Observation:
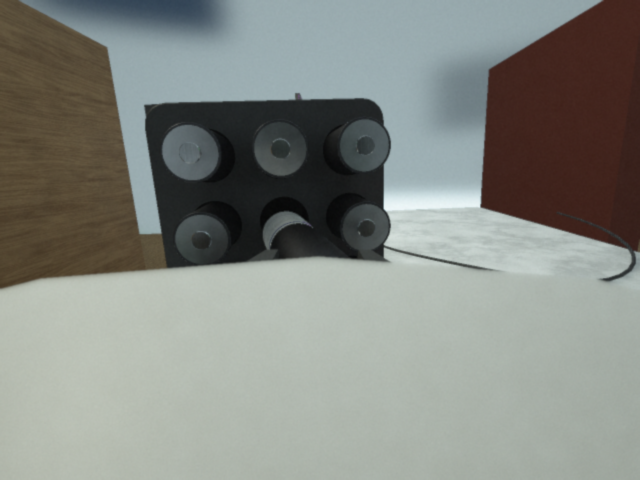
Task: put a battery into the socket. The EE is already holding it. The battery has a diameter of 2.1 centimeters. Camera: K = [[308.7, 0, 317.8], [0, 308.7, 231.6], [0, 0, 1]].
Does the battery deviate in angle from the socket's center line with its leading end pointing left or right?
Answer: left

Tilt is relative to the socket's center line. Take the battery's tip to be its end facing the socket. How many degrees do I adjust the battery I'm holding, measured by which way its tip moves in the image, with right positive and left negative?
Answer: 7.8°

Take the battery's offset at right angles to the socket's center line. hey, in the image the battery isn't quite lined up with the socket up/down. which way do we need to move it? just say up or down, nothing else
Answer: up

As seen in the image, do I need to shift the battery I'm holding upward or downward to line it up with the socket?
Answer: upward

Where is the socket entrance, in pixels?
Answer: [284, 221]

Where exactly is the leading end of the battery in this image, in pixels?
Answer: [285, 233]

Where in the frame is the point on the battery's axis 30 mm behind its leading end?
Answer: [298, 251]

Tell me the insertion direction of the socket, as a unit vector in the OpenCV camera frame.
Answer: [-0.13, -0.20, 0.97]

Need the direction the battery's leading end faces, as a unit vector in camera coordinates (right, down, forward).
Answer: [-0.26, -0.22, 0.94]

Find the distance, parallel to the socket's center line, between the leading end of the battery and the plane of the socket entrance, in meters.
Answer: Can't tell exactly when looking along the axis: about 0.0000 to 0.0100 m. A look from the side would settle it.

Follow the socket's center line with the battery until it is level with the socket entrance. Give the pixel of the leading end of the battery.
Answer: [285, 231]

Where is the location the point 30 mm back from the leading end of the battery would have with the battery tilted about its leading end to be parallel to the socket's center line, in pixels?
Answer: [287, 250]
